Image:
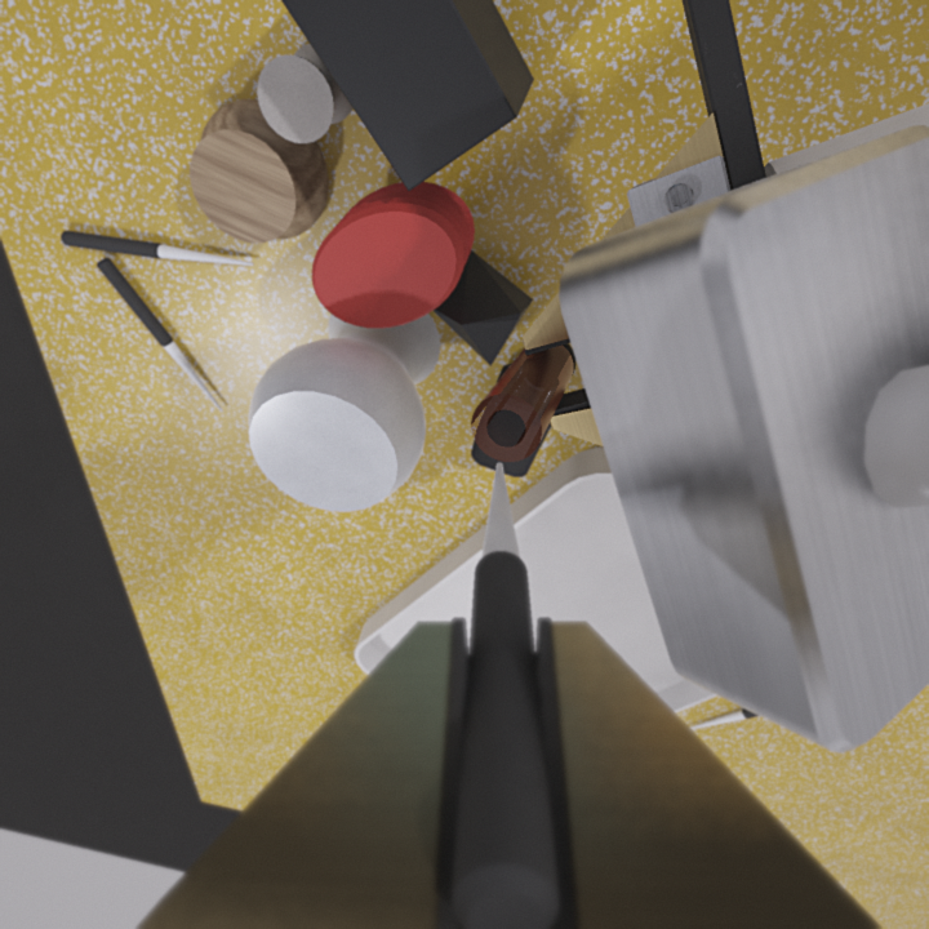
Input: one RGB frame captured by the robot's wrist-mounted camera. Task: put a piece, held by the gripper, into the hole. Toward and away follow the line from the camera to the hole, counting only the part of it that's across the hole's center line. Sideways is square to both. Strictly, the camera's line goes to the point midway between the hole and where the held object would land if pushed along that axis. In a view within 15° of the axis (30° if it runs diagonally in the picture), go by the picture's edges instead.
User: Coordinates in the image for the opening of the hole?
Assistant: (506, 428)
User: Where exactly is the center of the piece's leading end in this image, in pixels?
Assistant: (499, 465)
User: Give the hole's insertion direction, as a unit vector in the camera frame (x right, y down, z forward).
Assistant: [0.28, -0.40, 0.87]
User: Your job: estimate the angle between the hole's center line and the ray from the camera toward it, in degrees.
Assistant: 25°
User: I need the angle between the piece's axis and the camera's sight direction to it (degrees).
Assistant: 19°
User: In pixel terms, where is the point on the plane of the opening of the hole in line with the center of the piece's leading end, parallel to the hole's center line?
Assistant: (506, 453)
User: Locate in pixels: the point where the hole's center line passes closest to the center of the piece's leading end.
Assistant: (499, 439)
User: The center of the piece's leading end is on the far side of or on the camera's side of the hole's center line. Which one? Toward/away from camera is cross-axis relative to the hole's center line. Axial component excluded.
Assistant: far side
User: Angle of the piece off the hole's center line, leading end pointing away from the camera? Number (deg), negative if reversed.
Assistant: 12
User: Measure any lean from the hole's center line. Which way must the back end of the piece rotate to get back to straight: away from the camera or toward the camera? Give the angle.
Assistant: Away from the camera, 12°
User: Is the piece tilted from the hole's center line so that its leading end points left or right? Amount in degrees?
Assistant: left, 9°
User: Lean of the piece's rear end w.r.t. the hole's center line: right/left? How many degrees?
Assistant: right, 9°
